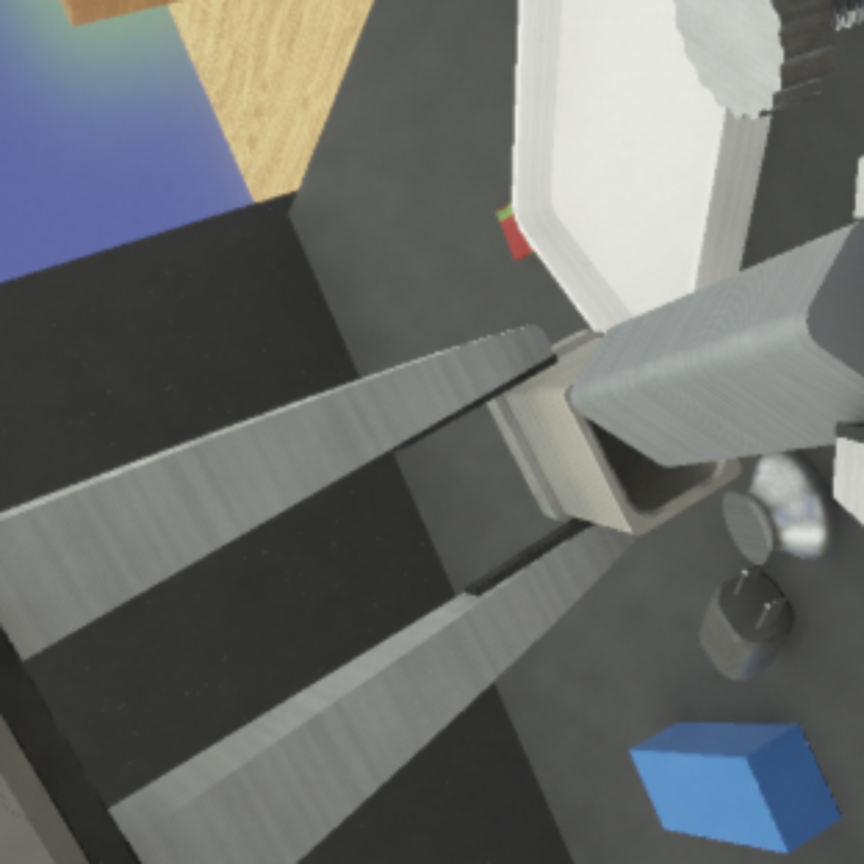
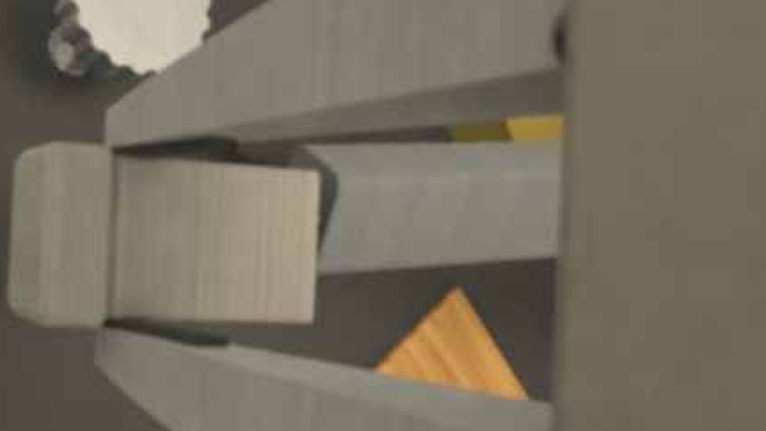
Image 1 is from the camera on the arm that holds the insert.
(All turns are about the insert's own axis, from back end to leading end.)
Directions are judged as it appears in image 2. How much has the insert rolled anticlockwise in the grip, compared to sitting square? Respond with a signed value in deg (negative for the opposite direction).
29
